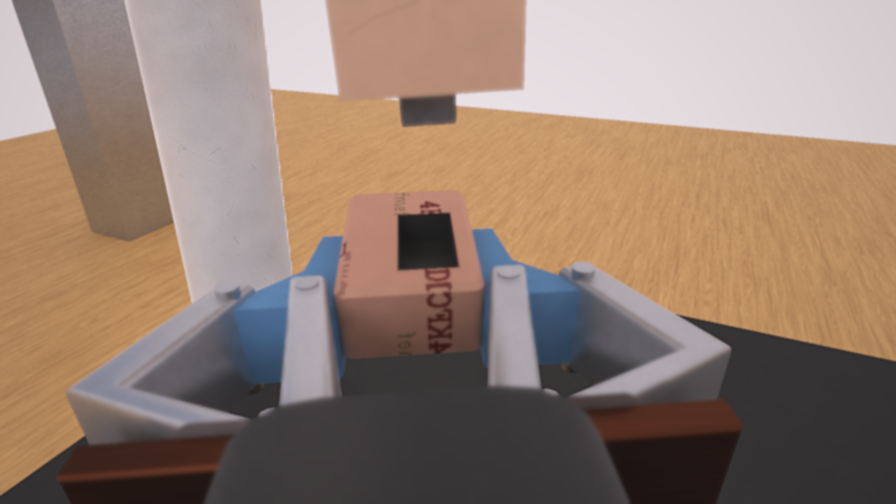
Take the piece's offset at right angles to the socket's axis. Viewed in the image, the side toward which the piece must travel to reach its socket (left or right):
Left
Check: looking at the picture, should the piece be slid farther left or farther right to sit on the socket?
Farther left
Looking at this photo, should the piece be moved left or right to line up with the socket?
It should be moved left.
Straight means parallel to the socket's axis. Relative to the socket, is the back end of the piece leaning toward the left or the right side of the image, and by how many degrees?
Toward the left side, 2 degrees
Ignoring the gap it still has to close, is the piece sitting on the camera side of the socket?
No
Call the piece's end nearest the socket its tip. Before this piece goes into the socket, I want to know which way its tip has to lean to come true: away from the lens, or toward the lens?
Away from the lens
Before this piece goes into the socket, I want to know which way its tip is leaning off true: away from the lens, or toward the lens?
Toward the lens
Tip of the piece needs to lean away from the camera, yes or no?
Yes
